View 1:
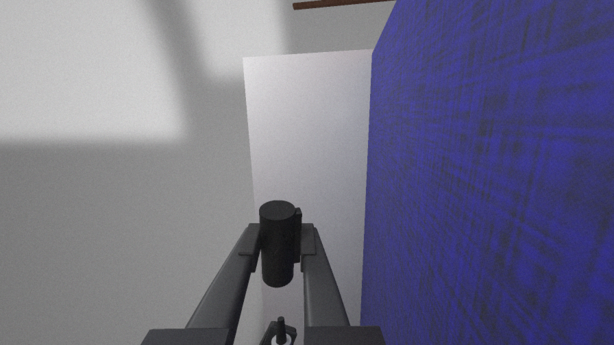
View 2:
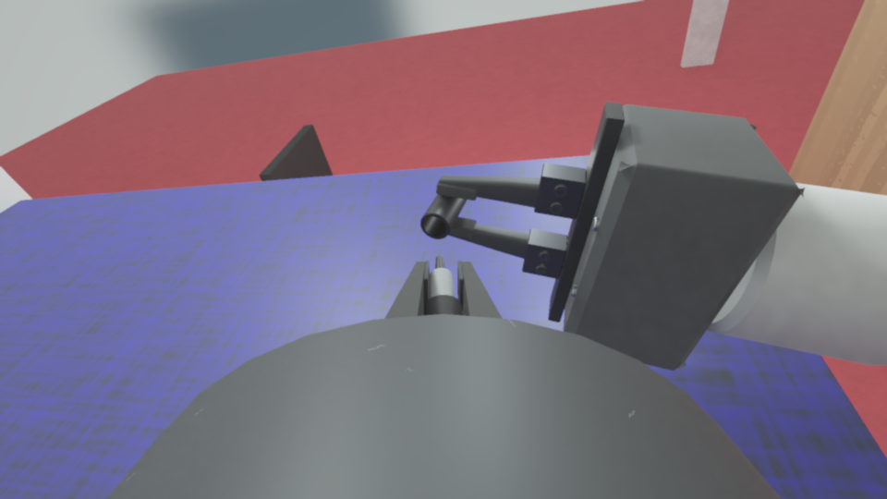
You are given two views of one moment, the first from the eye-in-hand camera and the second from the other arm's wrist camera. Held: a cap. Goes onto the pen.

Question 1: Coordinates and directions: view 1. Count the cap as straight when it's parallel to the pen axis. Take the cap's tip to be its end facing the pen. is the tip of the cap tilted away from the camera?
yes
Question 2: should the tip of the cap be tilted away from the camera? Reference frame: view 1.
no
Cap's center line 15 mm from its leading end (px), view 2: [445, 208]
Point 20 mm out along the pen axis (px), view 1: [279, 272]
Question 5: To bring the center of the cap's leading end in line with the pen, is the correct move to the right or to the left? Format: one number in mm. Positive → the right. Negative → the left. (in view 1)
0.7
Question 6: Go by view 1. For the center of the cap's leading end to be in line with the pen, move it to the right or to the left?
Right
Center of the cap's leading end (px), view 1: [277, 274]
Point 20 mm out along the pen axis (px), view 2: [437, 225]
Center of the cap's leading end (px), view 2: [434, 226]
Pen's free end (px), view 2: [439, 258]
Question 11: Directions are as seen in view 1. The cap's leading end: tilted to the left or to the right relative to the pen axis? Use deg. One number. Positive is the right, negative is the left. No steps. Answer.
-0.8
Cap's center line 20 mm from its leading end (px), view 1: [277, 236]
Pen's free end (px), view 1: [280, 318]
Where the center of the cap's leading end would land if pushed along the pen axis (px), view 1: [279, 316]
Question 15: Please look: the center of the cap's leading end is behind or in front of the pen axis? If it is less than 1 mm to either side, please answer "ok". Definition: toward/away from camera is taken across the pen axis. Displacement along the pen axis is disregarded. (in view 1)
Behind
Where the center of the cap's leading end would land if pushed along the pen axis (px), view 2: [436, 256]
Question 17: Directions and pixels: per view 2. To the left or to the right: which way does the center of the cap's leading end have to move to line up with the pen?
Right
